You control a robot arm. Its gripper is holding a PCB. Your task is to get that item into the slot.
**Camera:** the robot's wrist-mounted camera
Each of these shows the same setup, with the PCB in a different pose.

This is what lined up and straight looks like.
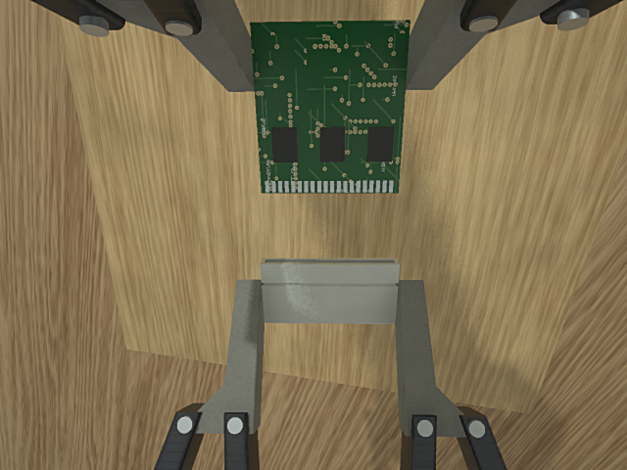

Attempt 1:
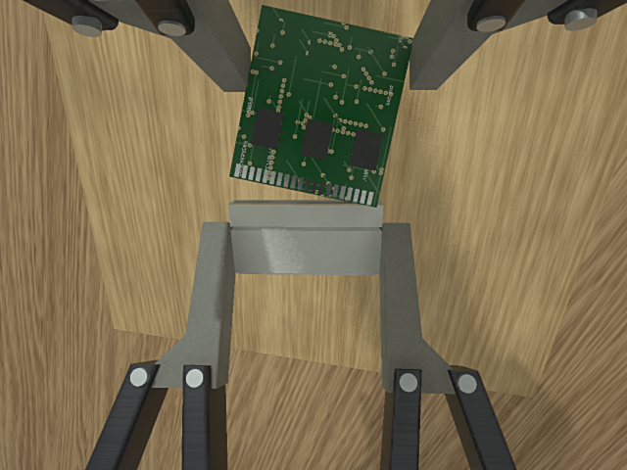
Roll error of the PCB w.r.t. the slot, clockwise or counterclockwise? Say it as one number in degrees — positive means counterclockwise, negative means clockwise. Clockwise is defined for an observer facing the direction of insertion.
1

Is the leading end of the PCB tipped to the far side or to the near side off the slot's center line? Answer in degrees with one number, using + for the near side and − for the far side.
17

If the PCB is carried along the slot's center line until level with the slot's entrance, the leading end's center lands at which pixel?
(303, 207)

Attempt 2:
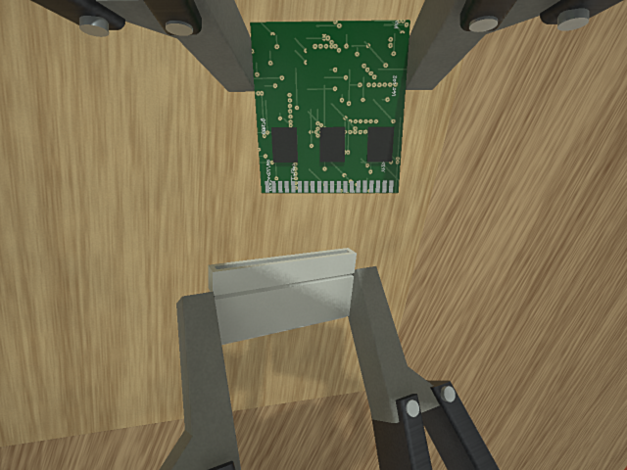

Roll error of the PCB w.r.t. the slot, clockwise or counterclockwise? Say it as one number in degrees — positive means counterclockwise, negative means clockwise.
-30

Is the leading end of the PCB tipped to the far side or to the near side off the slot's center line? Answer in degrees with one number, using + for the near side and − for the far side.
-4

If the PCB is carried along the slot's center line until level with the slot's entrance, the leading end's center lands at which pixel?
(324, 247)

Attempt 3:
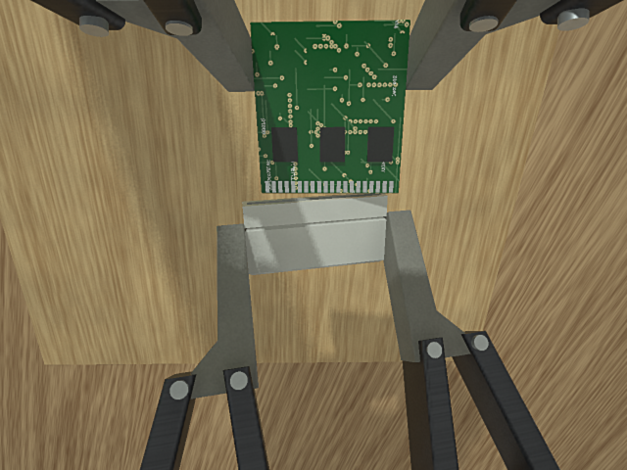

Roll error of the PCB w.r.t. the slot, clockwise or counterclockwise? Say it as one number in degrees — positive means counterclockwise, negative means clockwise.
-14

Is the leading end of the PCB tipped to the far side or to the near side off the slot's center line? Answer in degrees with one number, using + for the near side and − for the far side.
0

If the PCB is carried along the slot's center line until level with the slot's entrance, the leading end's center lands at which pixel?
(329, 199)

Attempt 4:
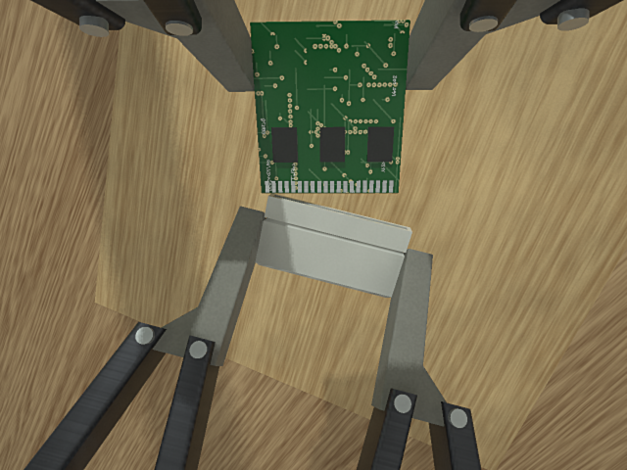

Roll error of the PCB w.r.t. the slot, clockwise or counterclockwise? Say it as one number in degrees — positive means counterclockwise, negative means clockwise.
5

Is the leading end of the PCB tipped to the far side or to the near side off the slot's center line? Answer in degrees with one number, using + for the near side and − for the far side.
-6

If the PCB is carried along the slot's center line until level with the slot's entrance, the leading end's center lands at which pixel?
(325, 208)
